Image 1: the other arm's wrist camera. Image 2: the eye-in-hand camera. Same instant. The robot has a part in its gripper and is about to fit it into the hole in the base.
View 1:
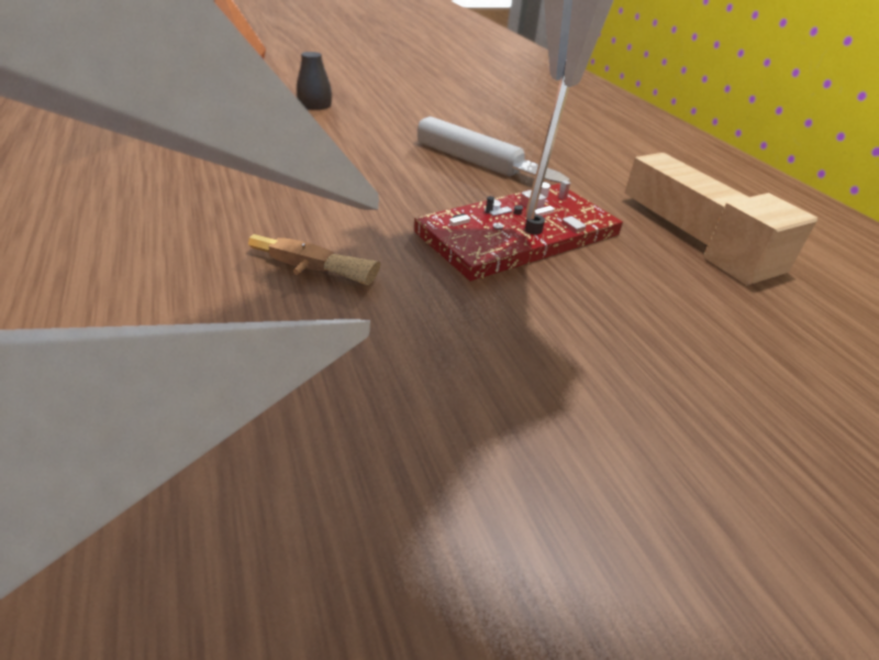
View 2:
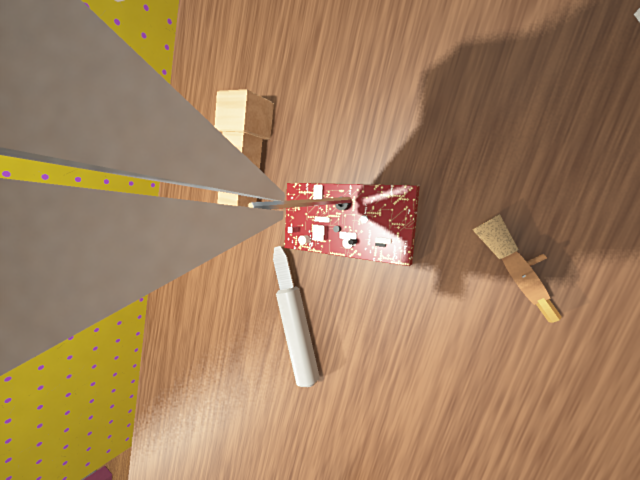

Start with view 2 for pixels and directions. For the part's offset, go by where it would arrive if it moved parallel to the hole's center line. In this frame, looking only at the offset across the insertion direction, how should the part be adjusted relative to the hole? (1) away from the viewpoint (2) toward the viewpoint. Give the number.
1
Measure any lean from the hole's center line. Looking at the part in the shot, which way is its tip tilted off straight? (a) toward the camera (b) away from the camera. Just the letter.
a
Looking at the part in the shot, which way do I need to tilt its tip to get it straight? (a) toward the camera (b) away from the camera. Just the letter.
b
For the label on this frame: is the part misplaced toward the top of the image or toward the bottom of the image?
Top
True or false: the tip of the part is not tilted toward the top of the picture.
False
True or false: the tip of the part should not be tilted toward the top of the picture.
True
